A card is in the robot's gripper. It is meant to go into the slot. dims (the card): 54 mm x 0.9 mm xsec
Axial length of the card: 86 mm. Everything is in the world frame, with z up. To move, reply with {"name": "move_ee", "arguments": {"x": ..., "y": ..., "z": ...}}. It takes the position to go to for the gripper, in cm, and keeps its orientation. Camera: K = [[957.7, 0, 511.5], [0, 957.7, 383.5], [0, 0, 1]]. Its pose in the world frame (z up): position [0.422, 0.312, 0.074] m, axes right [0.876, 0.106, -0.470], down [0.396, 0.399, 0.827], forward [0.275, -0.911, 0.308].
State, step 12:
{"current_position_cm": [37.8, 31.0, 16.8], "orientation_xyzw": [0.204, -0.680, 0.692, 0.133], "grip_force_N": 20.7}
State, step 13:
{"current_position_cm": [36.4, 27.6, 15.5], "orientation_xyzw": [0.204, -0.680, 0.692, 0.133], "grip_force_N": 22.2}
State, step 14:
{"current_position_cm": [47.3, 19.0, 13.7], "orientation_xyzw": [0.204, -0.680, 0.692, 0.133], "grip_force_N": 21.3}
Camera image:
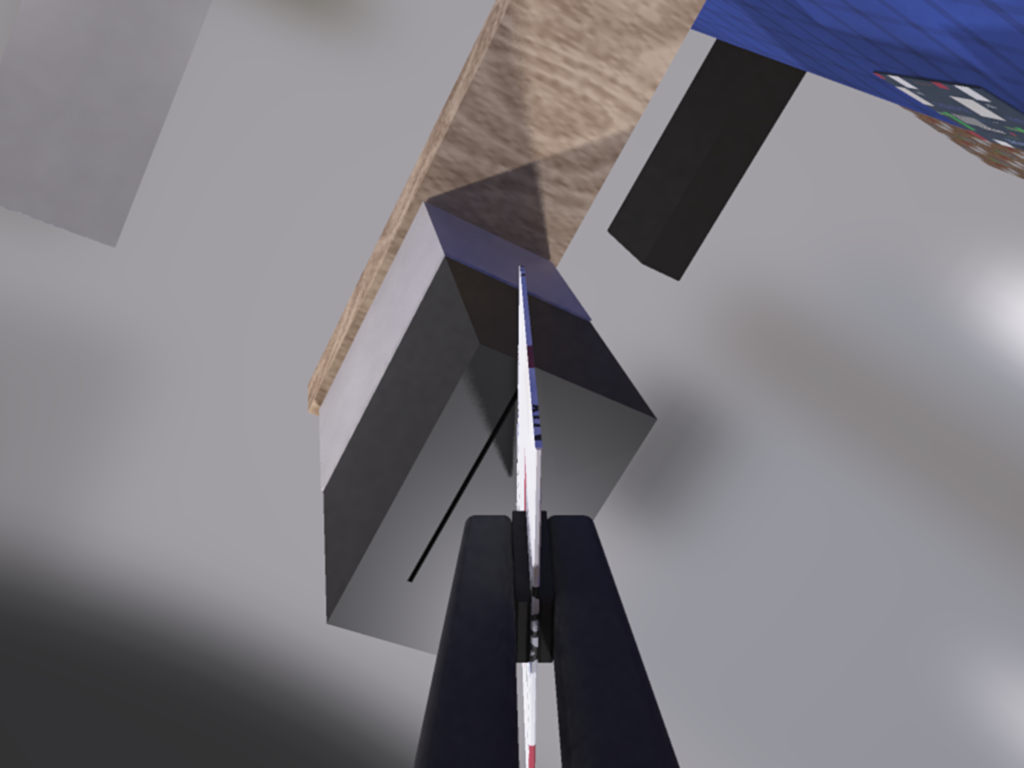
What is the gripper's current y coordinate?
19.0
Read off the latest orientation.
[0.204, -0.680, 0.692, 0.133]
